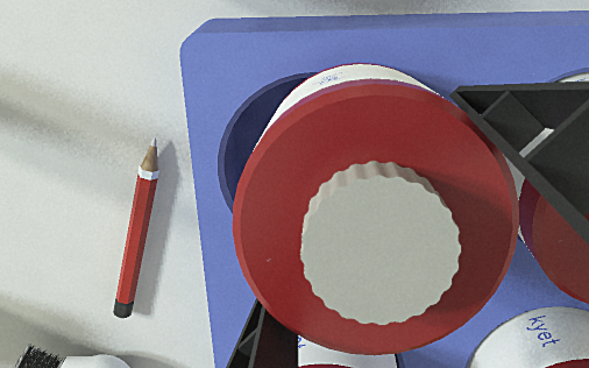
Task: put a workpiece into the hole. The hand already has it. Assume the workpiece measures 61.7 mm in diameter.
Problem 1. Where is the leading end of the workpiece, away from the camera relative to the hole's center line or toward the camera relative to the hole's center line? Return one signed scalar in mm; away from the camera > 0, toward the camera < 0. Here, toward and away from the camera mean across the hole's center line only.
-5
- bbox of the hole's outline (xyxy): [223, 78, 410, 252]
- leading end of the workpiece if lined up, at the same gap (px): (317,176)
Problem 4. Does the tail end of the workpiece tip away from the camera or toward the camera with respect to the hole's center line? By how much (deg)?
toward, 8°
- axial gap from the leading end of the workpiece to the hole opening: 4 mm
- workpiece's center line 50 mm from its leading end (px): (368,201)
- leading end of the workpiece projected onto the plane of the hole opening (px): (357,152)
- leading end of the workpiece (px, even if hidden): (358,157)
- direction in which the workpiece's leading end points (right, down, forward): [0.02, -0.27, 0.96]
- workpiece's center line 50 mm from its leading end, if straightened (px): (372,227)
